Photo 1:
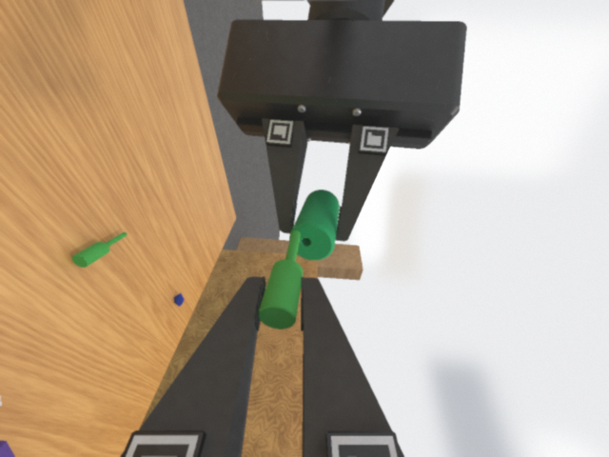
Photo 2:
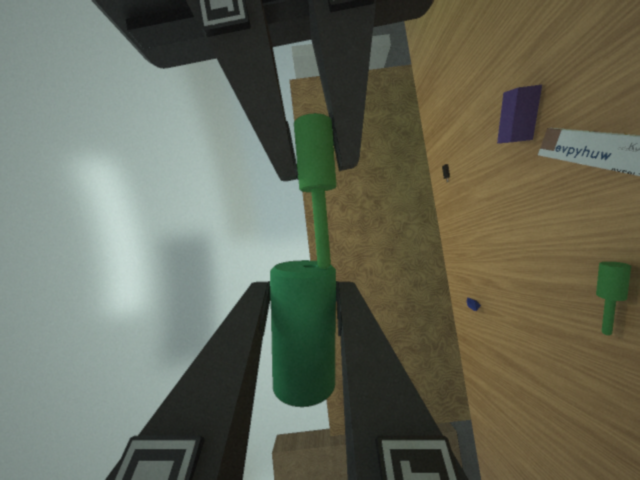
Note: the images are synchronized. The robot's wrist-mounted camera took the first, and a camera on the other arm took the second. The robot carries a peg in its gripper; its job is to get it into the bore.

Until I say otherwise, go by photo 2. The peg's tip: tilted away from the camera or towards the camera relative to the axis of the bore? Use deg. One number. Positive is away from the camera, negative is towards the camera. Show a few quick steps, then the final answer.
If it were straight, the peg would be seen about 77° from end-on
It's seen about 80° from end-on
Its tail end leans 80 - 77 = 3° away from the camera, so its tip points towards the camera
So: -3

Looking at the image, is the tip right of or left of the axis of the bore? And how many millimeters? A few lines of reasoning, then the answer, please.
Tip at (324, 268), bore at (310, 265)
Gap along the axis ≈ 0.2 mm
Pushed straight in, it lands at (324, 269)
Its miss has a component of 14.3 px right
Scale that way ≈ 2.32 px/mm
Offset = 14.3 / 2.32 = 6.2 mm
So: Right, 6.2 mm

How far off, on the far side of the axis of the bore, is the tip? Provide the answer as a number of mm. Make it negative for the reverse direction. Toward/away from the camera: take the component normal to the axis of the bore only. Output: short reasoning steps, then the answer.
Photo 2: tip at (324, 268), bore at (310, 265)
Photo 1: tip at (296, 232), bore at (306, 242)
Let g be the gap along the axis, d the offset away from photo 2's camera, and s the offset to the right in photo 2
s ≈ 6.2 mm
In photo 2 it looks -1.2 mm out along the axis: 0.98 g + 0.21 d - 0.01 s = -1.2
In photo 1 it looks -4.1 mm out along the axis: 0.59 g + 0.79 d + 0.17 s = -4.1
Solving: g = 0.3 mm, d = -6.7 mm
So: -6.7

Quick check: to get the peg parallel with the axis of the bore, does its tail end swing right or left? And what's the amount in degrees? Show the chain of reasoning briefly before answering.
Tip at (324, 268)
50 mm back along its center line: (314, 146)
If it were straight, that would be at (324, 144)
The difference has a component of 10.3 px left
At about 2.5 px/mm, that's 10.3 / 2.5 = 4.1 mm
Its tail end leans asin(4.1 / 50) = 5° that way, so its tip points right
So: Right, 5°
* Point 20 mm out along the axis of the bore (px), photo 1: (299, 262)
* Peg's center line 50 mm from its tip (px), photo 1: (281, 298)
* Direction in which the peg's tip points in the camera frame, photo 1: [0.11, -0.56, 0.82]
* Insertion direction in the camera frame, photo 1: [0.19, -0.51, 0.84]
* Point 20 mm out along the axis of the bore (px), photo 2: (310, 220)
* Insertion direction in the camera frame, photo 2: [0.00, 0.99, 0.10]
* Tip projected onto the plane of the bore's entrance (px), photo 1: (296, 232)

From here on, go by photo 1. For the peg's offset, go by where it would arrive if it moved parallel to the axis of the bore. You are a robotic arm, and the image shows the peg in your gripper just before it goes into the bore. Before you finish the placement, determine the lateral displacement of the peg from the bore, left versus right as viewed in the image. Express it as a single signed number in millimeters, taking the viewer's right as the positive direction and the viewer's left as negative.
-7.7 mm

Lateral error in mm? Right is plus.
-7.7 mm

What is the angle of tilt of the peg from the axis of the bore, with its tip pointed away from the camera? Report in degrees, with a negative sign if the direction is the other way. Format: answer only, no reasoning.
-2

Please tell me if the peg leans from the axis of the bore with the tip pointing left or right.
Left

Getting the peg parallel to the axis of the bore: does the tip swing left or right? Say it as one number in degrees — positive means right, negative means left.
5
